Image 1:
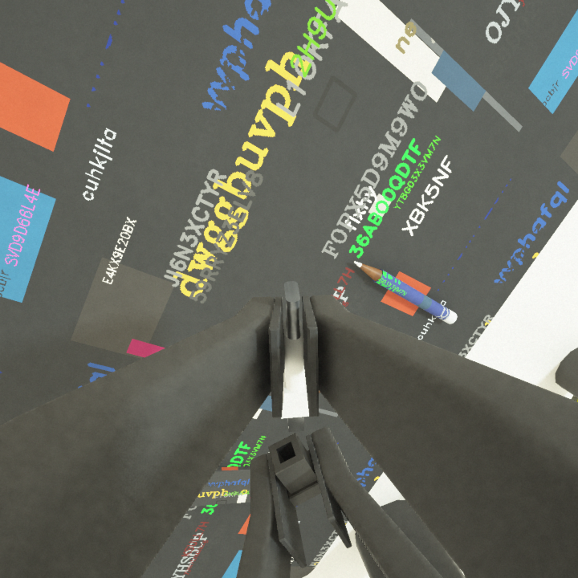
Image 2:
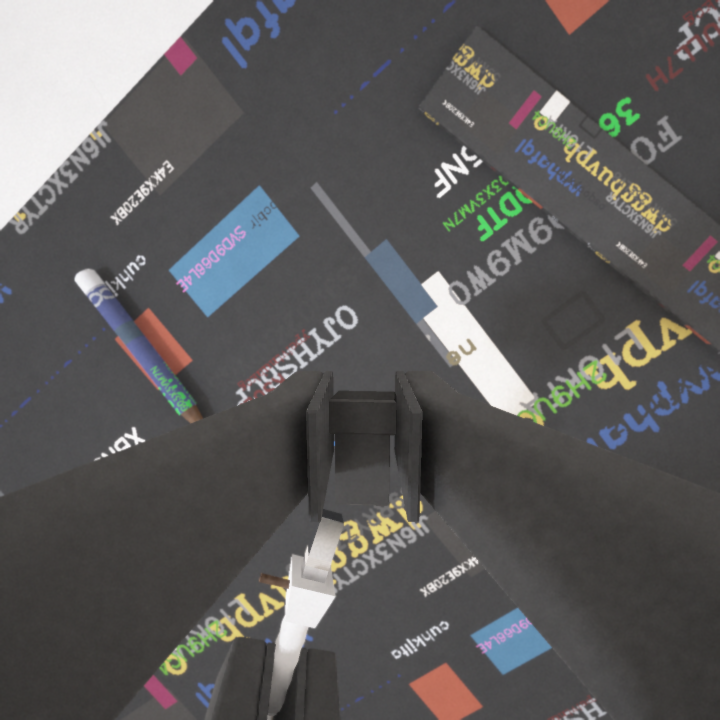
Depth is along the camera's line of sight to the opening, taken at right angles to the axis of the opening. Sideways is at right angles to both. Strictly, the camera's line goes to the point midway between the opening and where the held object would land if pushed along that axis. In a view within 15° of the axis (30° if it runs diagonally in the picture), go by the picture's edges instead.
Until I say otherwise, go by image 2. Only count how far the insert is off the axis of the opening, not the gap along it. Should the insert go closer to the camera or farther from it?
Closer
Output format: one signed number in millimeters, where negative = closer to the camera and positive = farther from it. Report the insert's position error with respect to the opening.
5.0
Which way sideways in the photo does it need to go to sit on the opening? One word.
right
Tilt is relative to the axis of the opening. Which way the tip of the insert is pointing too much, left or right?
It points too much to the right.
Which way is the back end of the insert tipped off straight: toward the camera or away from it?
The back end is tipped toward the camera.
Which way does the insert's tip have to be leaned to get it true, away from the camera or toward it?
Toward
